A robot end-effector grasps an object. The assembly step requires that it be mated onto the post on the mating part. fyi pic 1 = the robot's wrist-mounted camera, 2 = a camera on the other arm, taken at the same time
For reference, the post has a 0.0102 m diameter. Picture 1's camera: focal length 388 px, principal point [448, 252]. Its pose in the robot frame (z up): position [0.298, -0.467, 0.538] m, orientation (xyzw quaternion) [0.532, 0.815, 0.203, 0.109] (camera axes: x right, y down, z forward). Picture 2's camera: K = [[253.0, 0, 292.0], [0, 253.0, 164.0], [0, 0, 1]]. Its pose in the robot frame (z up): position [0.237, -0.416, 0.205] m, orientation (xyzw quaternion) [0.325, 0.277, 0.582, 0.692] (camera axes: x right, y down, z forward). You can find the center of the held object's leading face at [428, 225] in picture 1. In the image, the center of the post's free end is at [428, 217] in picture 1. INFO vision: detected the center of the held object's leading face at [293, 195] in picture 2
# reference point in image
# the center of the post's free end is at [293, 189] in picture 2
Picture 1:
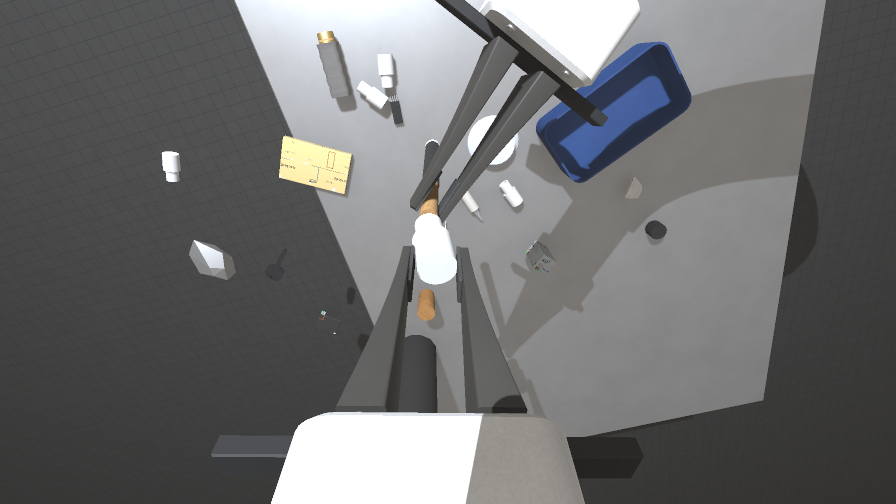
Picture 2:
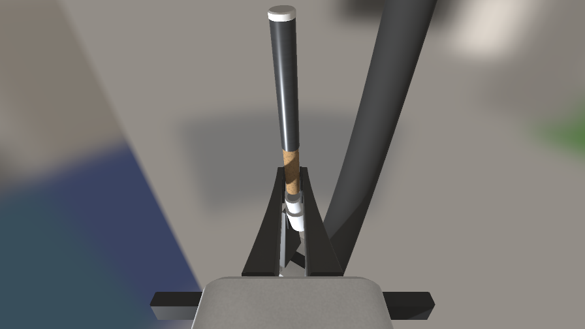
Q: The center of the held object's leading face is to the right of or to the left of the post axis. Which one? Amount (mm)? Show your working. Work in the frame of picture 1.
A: Leading end at [428, 225], post at [428, 217]
Gap along the axis ≈ 8.2 mm
Pushed straight on, it lands at [428, 217]
Its miss has a component of 0.0 px to the left
Scale that way ≈ 1.84 px/mm
Offset = 0.0 / 1.84 = 0.0 mm
So: 0.0 mm

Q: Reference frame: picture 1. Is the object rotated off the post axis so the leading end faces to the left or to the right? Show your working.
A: Leading end at [428, 225]
30 mm back along its center line: [435, 259]
If it were straight, that would be at [426, 257]
The difference has a component of 9.4 px to the right
At about 2.16 px/mm, that's 9.4 / 2.16 = 4.4 mm
Its tail end leans asin(4.4 / 30) = 8° that way, so its leading end points to the left
So: Left

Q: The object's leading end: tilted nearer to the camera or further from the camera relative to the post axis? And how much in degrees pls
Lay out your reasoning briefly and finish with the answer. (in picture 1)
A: Leading end at [428, 225]
30 mm back along its center line: [435, 259]
If it were straight, that would be at [426, 257]
The difference has a component of 2.5 px further from the camera
At about 1.78 px/mm, that's 2.5 / 1.78 = 1.4 mm
Its tail end leans asin(1.4 / 30) = 3° that way, so its leading end points nearer to the camera
So: Nearer, 3°
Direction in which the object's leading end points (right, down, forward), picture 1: [-0.15, -0.59, 0.79]
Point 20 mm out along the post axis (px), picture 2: [294, 204]
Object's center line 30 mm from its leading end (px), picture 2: [300, 217]
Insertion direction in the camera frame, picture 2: [-0.04, -0.69, -0.72]
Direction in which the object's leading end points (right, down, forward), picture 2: [-0.19, -0.70, -0.68]
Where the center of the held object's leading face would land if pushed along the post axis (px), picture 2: [293, 189]
